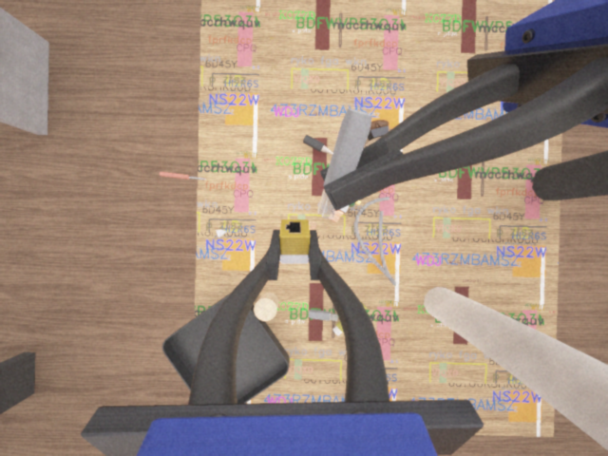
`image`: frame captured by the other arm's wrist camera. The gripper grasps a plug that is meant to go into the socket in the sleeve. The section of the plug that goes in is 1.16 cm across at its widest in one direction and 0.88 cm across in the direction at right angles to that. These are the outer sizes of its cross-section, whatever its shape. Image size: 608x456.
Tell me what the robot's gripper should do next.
Tilt the plug's rear end 10 degrees left, pivoting on its tip. Shift the plug 19.5 mm left and 3.6 mm away from the camera. Then guide it straight in.
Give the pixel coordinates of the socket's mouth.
(294, 227)
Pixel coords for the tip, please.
(326, 213)
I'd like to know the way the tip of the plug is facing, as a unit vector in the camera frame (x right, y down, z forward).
[-0.21, 0.79, 0.58]
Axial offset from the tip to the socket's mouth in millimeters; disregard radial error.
14.2 mm
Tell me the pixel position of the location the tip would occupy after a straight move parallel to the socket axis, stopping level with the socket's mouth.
(324, 232)
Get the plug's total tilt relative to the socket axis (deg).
10 degrees
